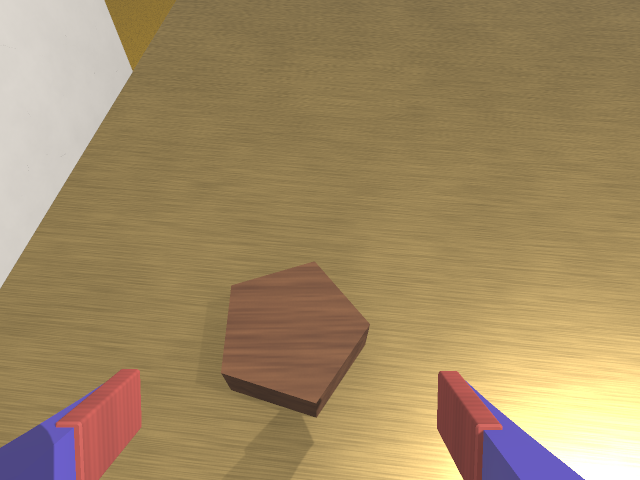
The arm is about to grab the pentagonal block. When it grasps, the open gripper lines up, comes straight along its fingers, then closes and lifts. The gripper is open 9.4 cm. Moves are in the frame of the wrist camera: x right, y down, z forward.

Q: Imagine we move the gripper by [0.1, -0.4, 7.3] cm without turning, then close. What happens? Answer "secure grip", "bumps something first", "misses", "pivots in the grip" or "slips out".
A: secure grip
